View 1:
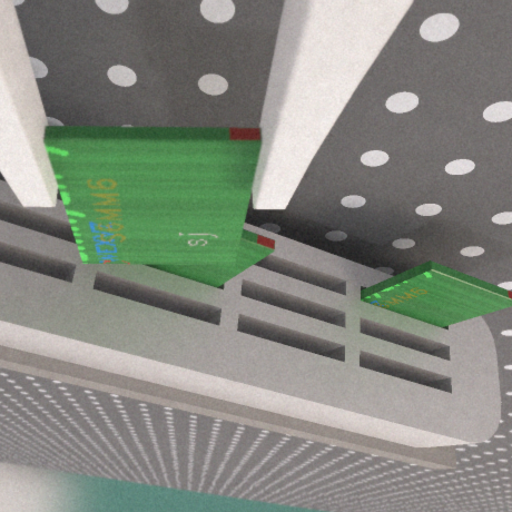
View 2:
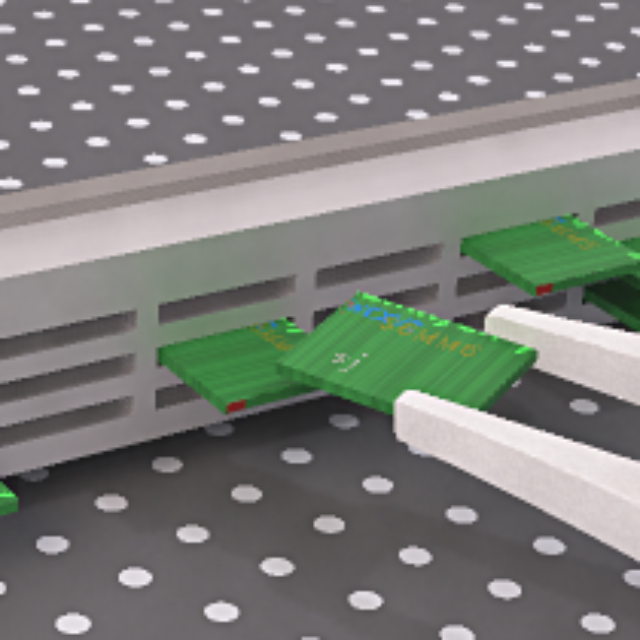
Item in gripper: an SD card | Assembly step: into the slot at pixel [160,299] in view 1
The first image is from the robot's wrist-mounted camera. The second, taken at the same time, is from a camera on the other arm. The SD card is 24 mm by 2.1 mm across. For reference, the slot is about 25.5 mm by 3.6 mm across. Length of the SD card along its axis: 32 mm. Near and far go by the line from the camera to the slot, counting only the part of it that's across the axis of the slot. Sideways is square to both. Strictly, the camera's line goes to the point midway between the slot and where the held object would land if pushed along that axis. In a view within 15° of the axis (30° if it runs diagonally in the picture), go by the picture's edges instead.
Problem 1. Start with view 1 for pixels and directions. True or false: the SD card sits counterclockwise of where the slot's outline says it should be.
True.
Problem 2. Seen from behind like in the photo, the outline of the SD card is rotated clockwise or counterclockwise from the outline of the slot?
counterclockwise
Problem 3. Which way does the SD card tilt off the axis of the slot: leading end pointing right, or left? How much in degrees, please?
Right, 24°
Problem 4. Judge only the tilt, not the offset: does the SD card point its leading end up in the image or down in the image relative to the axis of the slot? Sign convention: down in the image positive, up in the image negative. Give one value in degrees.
4
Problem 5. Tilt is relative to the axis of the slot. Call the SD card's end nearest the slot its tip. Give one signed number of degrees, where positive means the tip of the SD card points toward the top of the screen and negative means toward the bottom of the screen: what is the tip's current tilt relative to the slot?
-4
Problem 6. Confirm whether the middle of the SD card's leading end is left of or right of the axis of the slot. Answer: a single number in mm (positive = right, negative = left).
-7
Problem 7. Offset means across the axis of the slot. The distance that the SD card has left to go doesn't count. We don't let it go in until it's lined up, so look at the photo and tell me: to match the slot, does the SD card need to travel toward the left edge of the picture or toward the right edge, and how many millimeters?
Toward the right edge, 7 mm
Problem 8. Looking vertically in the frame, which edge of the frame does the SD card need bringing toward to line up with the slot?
The bottom edge
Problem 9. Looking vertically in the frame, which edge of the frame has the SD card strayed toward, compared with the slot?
The top edge
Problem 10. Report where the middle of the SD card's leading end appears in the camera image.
[159, 258]
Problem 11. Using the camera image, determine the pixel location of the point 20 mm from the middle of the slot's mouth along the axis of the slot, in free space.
[209, 262]
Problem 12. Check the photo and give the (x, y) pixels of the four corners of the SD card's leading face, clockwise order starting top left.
[84, 252], [234, 253], [234, 265], [83, 264]
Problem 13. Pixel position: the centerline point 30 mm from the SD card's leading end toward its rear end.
[153, 144]
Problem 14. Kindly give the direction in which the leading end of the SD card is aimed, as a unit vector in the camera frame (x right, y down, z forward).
[0.00, 0.42, 0.91]
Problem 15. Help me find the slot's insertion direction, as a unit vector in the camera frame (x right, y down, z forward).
[-0.40, 0.33, 0.85]
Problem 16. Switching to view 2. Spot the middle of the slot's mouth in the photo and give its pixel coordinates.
[228, 299]
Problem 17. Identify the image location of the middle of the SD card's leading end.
[317, 331]
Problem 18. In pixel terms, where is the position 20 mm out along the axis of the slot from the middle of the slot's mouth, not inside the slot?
[297, 350]
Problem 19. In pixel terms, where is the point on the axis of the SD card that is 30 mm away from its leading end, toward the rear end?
[488, 389]
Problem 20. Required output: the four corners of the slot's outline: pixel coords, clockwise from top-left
[158, 304], [296, 274], [295, 294], [158, 325]
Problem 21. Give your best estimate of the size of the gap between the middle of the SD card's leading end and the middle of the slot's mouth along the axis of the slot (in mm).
15 mm
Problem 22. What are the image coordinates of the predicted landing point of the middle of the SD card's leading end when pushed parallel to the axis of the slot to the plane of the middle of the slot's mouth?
[264, 293]
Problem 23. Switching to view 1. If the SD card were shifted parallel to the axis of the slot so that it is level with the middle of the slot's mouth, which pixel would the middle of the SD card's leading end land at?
[126, 287]
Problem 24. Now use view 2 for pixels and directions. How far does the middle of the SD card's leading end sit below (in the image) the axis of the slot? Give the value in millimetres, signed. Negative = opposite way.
-4
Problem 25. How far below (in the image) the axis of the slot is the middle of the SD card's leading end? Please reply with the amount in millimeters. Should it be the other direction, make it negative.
-4
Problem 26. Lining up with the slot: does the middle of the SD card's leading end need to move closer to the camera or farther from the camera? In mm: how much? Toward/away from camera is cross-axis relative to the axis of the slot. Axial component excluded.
Closer, 5 mm
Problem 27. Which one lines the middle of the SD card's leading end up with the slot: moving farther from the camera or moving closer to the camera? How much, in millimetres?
Closer, 5 mm
